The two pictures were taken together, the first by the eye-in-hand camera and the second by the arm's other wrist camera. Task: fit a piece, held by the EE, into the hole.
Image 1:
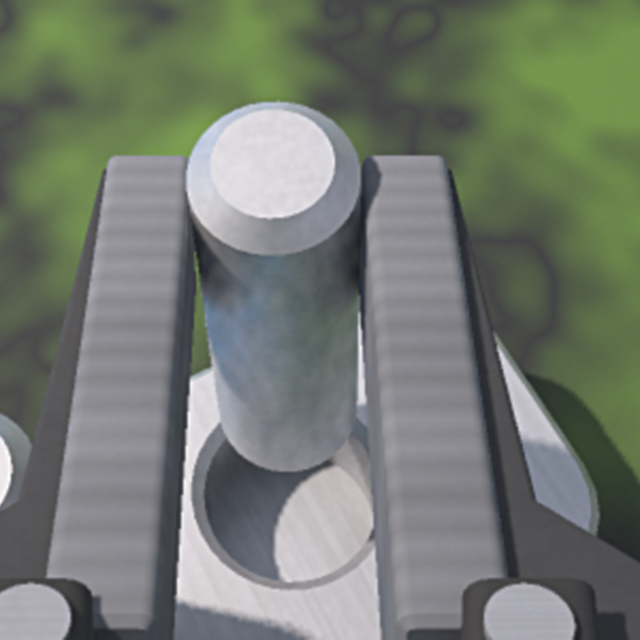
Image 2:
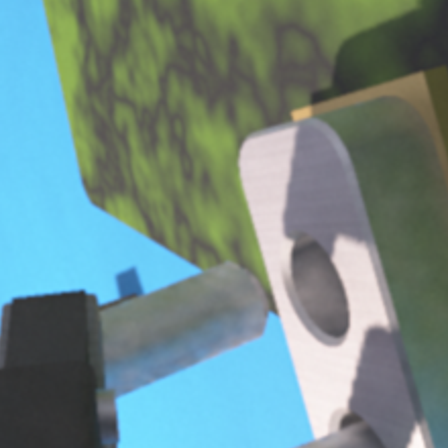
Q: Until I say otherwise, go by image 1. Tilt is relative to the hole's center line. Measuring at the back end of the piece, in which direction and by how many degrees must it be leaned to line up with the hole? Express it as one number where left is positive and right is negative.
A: -2°

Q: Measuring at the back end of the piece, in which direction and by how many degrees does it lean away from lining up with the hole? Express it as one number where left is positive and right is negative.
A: +2°

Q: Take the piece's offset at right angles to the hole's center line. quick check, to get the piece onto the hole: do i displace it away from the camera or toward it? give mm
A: toward the camera, 3 mm

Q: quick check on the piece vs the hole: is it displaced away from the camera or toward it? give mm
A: away from the camera, 3 mm

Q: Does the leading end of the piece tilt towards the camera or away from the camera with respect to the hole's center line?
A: away

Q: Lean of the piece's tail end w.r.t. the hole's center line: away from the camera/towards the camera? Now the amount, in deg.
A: towards, 3 degrees
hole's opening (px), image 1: [291, 487]
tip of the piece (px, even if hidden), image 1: [288, 410]
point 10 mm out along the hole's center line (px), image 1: [292, 438]
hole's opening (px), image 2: [312, 288]
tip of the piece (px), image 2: [252, 295]
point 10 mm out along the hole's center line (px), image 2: [254, 308]
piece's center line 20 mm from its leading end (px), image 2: [135, 343]
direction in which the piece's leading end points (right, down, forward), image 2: [0.91, -0.31, 0.27]
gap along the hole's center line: 8 mm
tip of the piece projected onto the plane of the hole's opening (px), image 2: [300, 279]
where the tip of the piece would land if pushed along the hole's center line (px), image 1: [288, 451]
